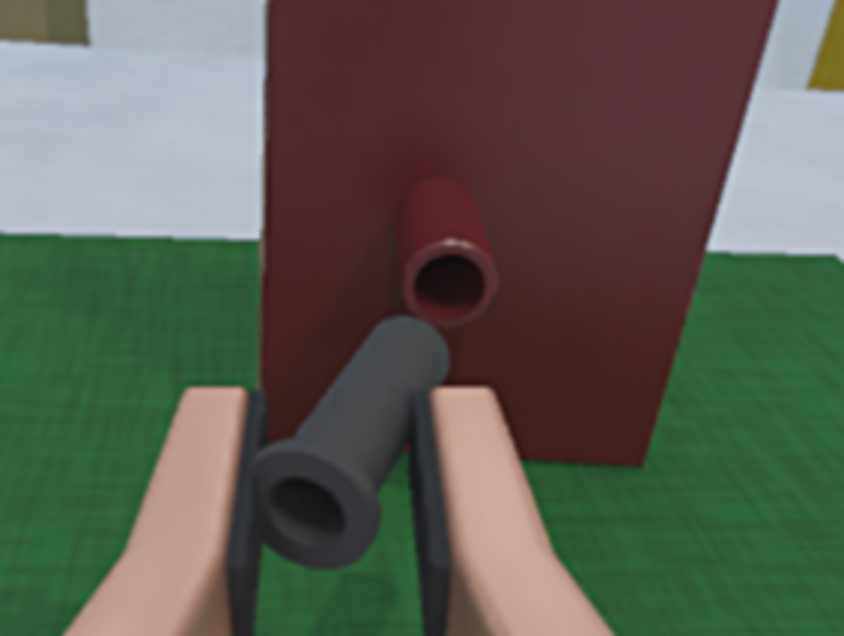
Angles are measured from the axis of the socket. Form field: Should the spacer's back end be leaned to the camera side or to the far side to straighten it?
The back end should be leaned 4° to the far side.

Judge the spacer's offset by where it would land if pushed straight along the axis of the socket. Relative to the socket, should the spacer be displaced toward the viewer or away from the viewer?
Away from the viewer

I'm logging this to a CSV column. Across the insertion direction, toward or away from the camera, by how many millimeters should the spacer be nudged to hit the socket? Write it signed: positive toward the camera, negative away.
-7.1

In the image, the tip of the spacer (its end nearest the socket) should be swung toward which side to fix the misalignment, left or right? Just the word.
left

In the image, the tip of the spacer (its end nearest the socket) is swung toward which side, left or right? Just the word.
right

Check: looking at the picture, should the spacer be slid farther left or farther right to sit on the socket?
Farther right

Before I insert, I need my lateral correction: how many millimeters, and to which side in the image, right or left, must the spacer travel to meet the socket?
6.7 mm, right
